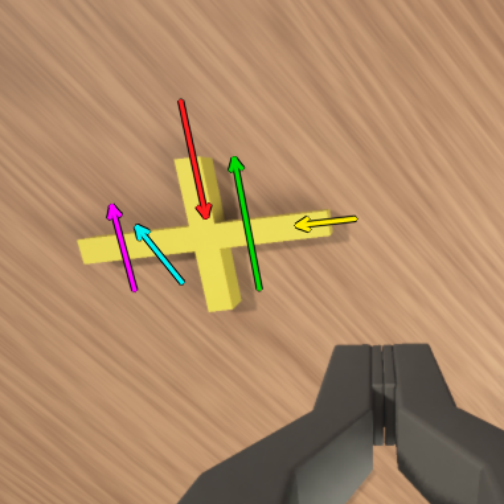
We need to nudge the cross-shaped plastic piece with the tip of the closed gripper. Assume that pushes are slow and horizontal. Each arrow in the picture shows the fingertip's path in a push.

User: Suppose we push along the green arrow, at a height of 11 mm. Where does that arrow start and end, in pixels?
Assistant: From (259, 288) to (234, 158)

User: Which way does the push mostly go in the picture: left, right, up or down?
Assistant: up

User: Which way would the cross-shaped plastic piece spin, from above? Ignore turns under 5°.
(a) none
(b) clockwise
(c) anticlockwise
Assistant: c
